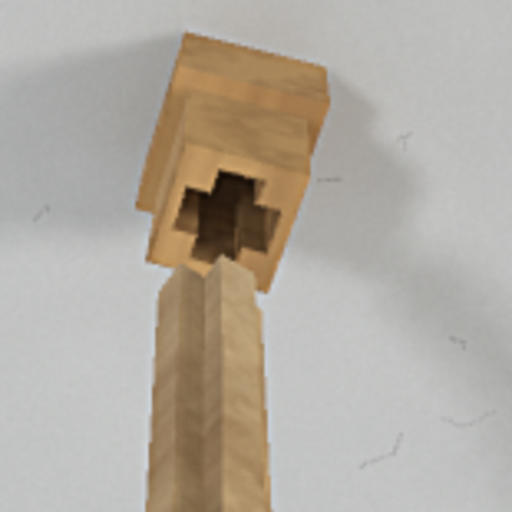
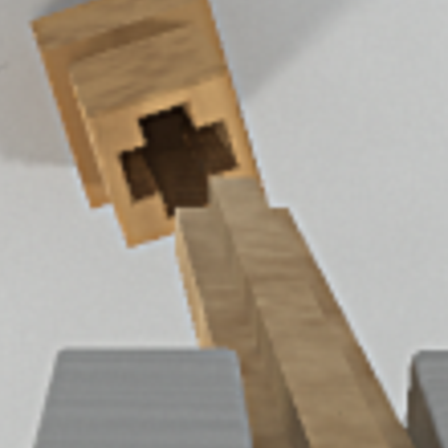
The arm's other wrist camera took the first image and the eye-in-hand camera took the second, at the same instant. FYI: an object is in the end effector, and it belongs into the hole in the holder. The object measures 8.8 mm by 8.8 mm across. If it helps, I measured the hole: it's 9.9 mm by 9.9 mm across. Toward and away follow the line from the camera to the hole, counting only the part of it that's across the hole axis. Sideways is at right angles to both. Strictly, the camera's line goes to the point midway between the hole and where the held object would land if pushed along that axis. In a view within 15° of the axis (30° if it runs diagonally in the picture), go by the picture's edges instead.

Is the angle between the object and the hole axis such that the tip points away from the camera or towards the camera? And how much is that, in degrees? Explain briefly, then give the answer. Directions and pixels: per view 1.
If it were straight, the object would be seen about 22° from end-on
It's seen about 28° from end-on
Its tail end leans 28 - 22 = 6° away from the camera, so its tip points towards the camera
Answer: Towards, 6°
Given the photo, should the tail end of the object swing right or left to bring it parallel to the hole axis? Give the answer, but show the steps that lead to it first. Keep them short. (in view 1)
Tip at (209, 299)
30 mm back along its center line: (209, 480)
If it were straight, that would be at (198, 445)
The difference has a component of 12.8 px right
At about 13.37 px/mm, that's 12.8 / 13.37 = 1.0 mm
Its tail end leans asin(1.0 / 30) = 2° that way, so its tip points left
Answer: Left
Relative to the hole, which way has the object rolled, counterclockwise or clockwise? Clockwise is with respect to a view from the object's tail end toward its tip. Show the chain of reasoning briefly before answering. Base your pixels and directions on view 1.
Across its tip, its midline runs from (169, 275) to (249, 321)
Matched to the hole, that would run from (163, 287) to (256, 310)
So it's rolled about 17° clockwise
Answer: Clockwise
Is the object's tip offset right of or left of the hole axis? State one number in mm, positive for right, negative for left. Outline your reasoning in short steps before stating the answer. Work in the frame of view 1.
Tip at (209, 299), hole at (226, 221)
Gap along the axis ≈ 22.4 mm
Pushed straight in, it lands at (215, 218)
Its miss has a component of 10.4 px left
Scale that way ≈ 9.95 px/mm
Offset = 10.4 / 9.95 = 1.0 mm
Answer: -1.0
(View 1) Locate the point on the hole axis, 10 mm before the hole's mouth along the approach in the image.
(224, 254)
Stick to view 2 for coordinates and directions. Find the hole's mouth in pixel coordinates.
(178, 161)
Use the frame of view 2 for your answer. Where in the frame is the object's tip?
(231, 229)
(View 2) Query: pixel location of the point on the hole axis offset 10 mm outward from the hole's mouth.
(195, 191)
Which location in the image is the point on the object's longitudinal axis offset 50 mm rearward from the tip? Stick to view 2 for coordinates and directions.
(307, 430)
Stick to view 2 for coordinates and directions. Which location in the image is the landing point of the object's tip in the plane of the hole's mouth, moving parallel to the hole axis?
(190, 157)
